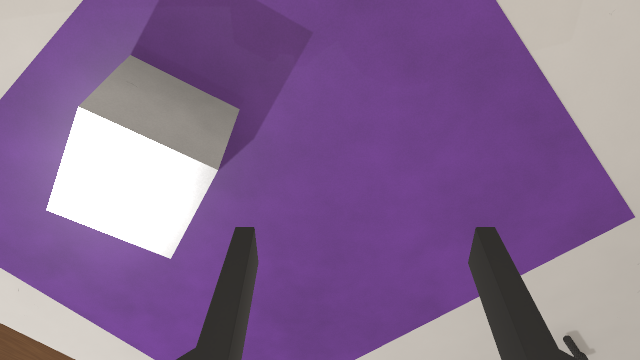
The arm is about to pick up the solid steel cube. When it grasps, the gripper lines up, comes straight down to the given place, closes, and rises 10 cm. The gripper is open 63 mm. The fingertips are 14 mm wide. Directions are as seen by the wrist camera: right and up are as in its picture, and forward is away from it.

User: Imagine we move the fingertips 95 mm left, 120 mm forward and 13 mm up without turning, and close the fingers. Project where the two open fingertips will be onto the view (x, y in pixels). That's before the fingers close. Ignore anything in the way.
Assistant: (110, 192) and (226, 192)

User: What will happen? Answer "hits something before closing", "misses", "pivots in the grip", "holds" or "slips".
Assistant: slips
